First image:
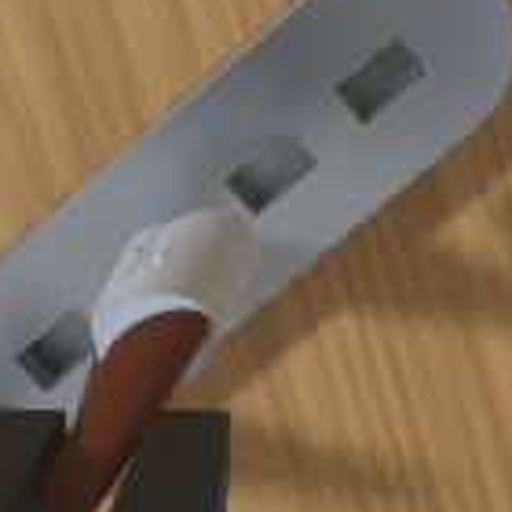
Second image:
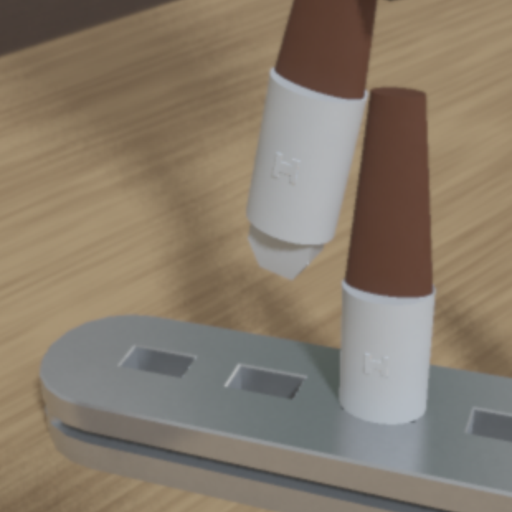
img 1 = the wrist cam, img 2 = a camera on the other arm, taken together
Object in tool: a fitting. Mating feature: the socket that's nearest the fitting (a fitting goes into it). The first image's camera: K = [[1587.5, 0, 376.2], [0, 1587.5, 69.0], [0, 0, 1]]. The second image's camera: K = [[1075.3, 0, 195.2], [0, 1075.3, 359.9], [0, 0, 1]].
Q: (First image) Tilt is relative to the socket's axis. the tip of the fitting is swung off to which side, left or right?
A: right

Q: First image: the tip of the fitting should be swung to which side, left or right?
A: left

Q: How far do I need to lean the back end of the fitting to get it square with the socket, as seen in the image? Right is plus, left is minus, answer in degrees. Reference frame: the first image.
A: 5.2°

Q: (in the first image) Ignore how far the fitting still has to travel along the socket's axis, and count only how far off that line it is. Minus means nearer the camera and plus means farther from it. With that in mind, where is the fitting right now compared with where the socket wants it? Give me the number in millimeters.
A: +1.5 mm

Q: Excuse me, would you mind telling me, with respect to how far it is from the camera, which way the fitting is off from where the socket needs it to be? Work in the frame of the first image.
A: Too far from the camera

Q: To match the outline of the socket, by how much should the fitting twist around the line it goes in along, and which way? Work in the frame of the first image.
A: Anticlockwise, 9.1°.

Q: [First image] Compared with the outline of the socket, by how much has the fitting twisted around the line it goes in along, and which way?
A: Clockwise, 9.1°.

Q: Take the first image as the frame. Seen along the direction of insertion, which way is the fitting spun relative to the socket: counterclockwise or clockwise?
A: It's spun clockwise.

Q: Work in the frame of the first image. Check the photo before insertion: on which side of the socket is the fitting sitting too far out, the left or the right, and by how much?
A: The left, 3.9 mm

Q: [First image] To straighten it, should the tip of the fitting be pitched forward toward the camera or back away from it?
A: The tip should be pitched back away from the camera.

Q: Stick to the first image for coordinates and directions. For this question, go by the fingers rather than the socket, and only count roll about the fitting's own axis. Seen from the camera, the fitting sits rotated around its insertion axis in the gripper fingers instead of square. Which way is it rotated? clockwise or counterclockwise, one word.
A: counterclockwise

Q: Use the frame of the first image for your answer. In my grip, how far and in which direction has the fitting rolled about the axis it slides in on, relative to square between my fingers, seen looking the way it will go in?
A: 32.1° counterclockwise

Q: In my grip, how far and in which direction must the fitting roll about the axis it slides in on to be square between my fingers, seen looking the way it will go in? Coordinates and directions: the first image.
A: 32.1° clockwise
